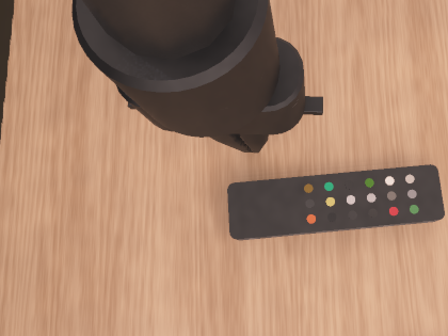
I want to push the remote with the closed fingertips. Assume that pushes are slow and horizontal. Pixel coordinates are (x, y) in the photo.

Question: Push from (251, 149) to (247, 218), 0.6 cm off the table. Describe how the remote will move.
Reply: It slides, and turns counterclockwise by about 20° (seen from above).
